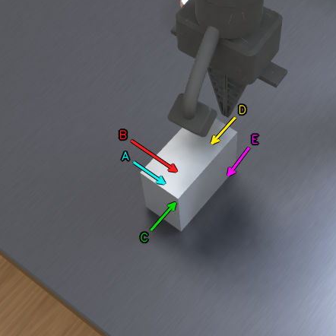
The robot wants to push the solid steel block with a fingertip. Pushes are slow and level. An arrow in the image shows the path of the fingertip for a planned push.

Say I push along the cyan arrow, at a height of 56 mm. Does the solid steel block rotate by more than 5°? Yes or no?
Yes
